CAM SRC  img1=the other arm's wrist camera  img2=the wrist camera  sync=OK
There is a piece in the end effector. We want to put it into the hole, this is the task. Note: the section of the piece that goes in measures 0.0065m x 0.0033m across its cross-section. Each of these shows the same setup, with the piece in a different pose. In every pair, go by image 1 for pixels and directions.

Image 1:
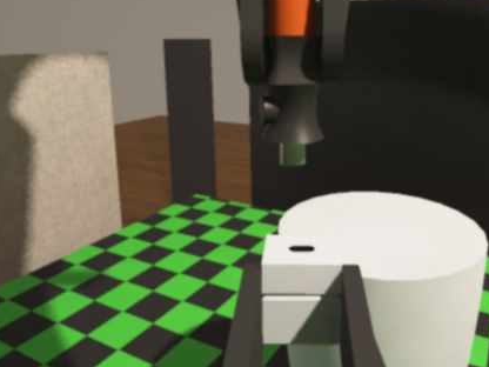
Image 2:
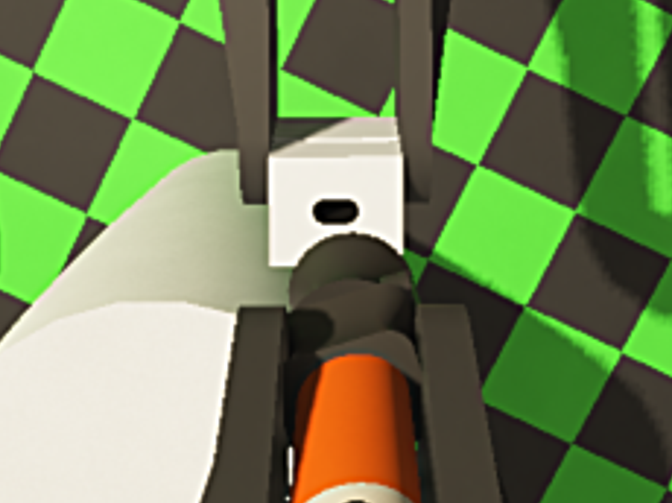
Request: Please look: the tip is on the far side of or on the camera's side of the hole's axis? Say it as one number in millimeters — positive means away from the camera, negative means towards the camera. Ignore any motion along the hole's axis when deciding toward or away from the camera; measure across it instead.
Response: -1

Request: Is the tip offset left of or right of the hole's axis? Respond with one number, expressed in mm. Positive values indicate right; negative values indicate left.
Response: -2

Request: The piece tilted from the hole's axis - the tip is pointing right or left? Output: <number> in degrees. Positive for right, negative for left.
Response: 0
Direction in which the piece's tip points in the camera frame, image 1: [0.00, 0.98, 0.19]

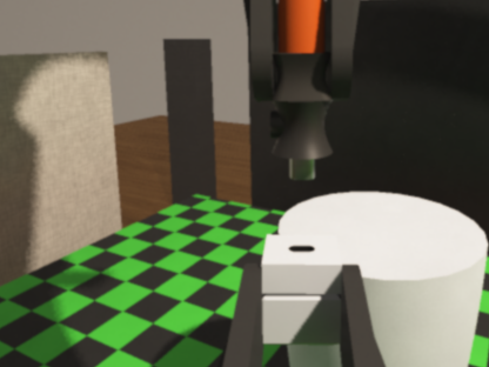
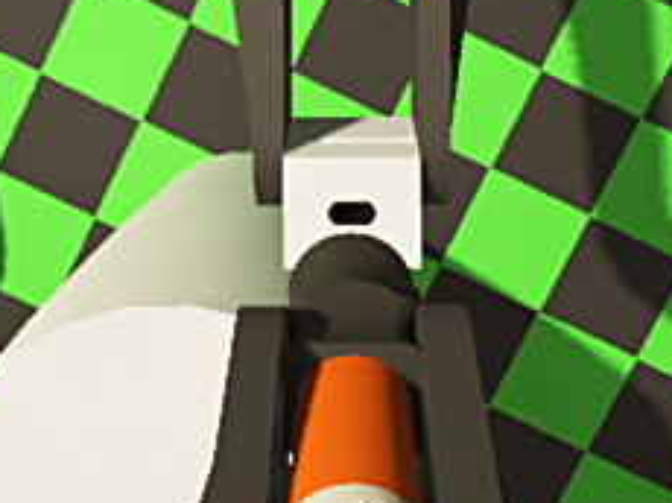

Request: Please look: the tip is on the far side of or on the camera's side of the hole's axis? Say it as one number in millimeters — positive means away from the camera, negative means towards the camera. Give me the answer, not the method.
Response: 0

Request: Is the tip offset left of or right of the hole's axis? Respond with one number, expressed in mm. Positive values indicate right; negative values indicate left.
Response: 0

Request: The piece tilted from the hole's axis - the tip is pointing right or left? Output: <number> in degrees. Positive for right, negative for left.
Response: 0
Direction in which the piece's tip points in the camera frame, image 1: [0.01, 0.98, 0.18]

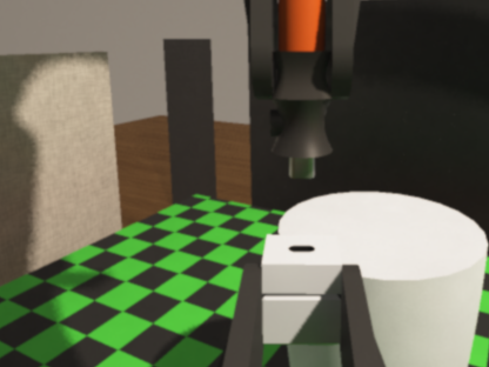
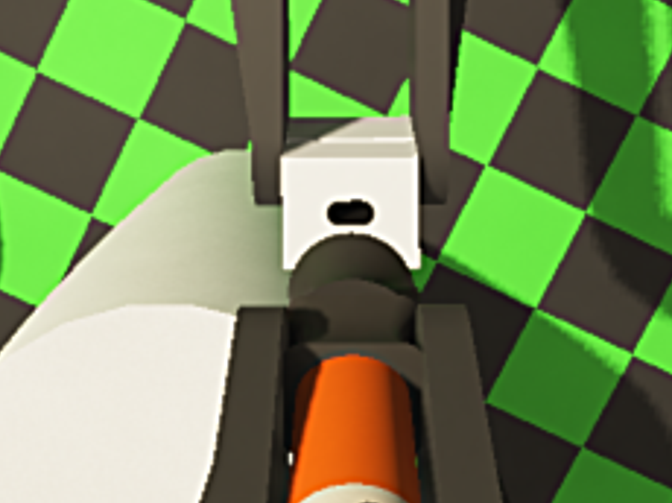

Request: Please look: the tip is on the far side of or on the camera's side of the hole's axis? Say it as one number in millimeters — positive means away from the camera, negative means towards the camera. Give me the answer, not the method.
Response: 0

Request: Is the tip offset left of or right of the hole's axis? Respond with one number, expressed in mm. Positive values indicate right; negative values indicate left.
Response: 0

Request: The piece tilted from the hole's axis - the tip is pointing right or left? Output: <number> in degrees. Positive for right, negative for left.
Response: 0
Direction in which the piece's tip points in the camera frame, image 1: [0.00, 0.98, 0.19]

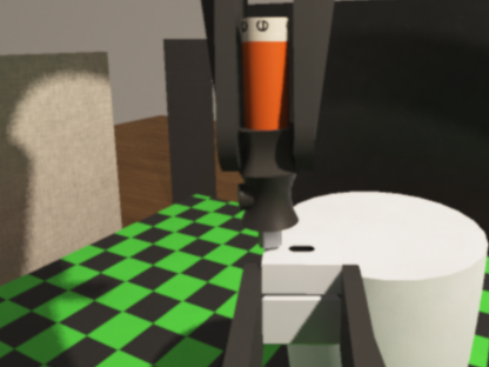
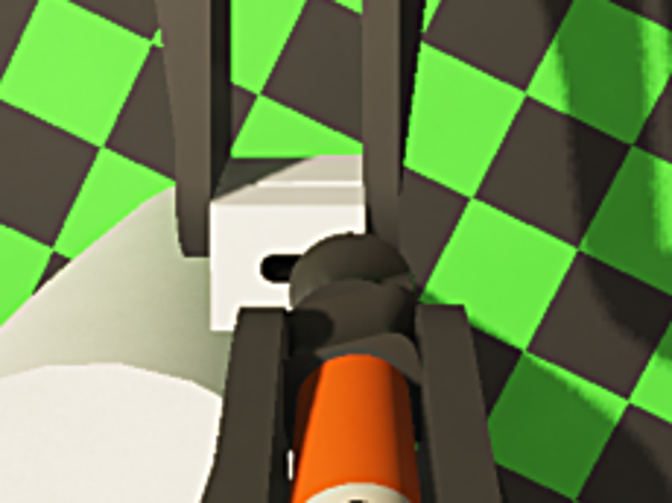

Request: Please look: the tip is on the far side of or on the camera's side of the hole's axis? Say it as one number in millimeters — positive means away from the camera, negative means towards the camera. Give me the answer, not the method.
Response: 0

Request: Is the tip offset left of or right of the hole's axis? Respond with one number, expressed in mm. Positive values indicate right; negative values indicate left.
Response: -8

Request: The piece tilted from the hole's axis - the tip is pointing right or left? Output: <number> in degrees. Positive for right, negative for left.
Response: 1
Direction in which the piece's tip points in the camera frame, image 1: [0.01, 0.98, 0.17]
